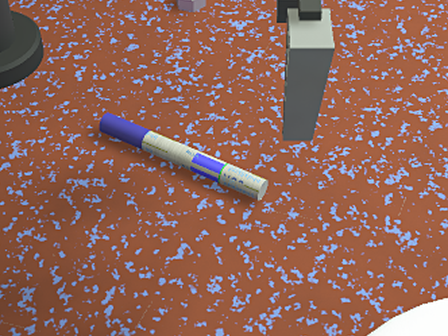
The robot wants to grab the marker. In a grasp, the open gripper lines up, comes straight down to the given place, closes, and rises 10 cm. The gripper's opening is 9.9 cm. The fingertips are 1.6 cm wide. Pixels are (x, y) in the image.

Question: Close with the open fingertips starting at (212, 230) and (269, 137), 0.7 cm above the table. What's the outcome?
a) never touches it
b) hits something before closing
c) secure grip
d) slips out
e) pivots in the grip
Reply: c
